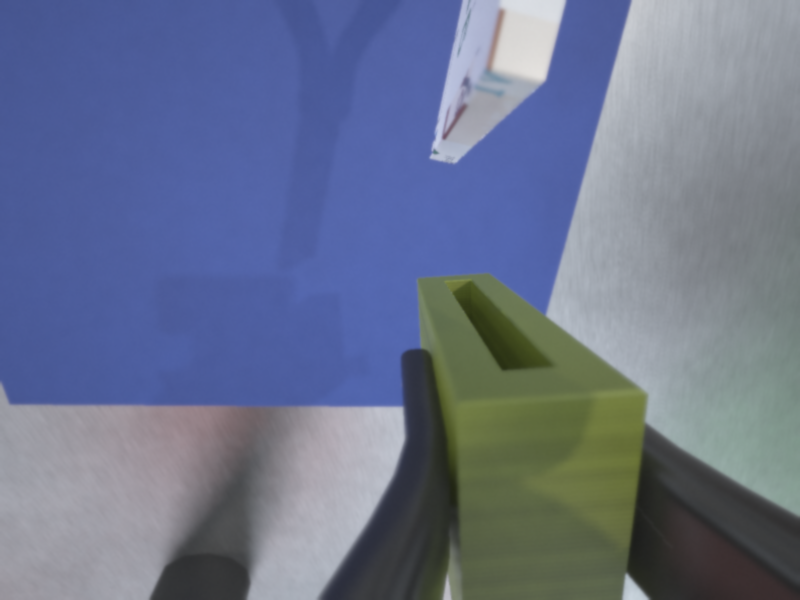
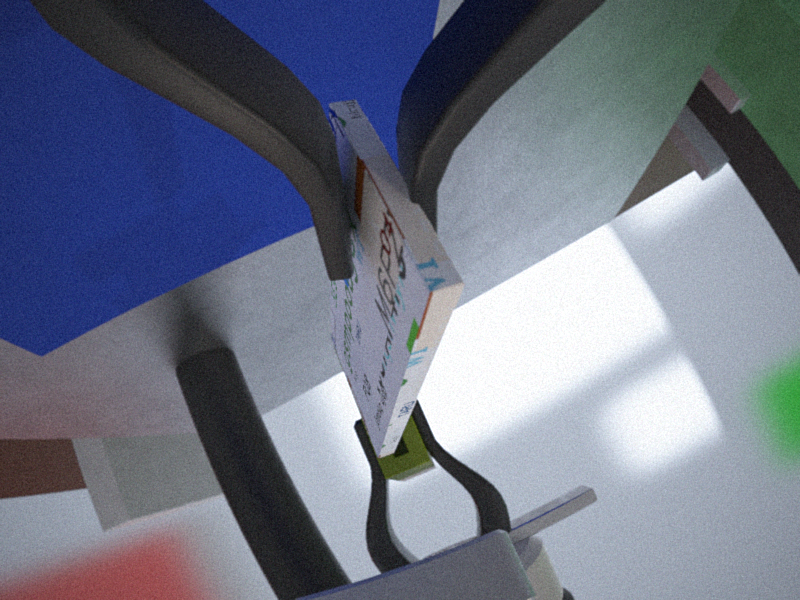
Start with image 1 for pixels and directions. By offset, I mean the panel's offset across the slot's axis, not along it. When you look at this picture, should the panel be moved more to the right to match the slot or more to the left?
right
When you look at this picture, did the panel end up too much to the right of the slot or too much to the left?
left
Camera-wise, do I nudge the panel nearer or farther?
farther
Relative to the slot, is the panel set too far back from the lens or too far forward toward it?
Too far forward toward the lens, 2.2 mm.
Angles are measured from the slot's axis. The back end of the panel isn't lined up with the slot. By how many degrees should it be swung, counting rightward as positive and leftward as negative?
-14°
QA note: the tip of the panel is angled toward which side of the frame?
Left
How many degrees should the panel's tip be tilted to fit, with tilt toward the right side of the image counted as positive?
14°
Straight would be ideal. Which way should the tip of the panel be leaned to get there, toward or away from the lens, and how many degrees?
Away from the lens, 7°
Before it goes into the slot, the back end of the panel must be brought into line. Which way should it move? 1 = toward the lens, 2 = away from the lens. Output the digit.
1
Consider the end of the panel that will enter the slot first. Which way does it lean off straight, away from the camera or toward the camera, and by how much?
Toward the camera, 7°
